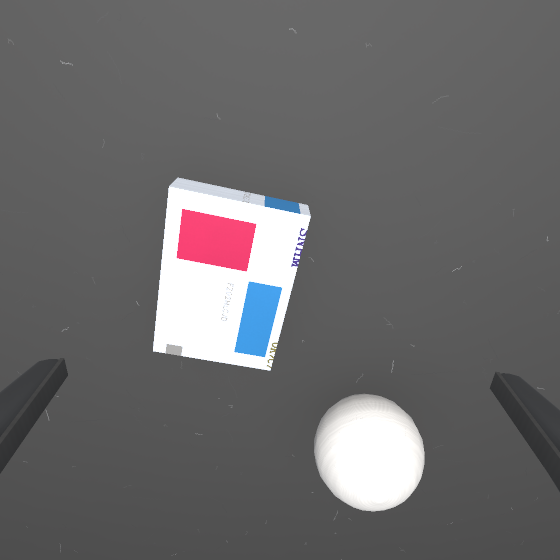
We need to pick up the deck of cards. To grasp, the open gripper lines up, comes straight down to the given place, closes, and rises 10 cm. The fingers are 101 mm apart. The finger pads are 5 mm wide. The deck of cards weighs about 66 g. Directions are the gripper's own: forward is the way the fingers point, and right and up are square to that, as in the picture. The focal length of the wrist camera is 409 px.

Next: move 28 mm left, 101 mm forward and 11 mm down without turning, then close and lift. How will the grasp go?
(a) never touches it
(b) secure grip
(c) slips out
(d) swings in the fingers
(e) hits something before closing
b
